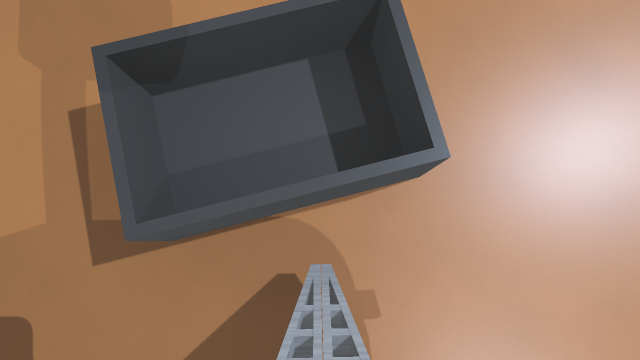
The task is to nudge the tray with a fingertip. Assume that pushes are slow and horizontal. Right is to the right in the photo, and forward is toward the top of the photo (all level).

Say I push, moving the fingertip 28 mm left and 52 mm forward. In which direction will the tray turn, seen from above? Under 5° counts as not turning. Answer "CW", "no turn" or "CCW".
CW
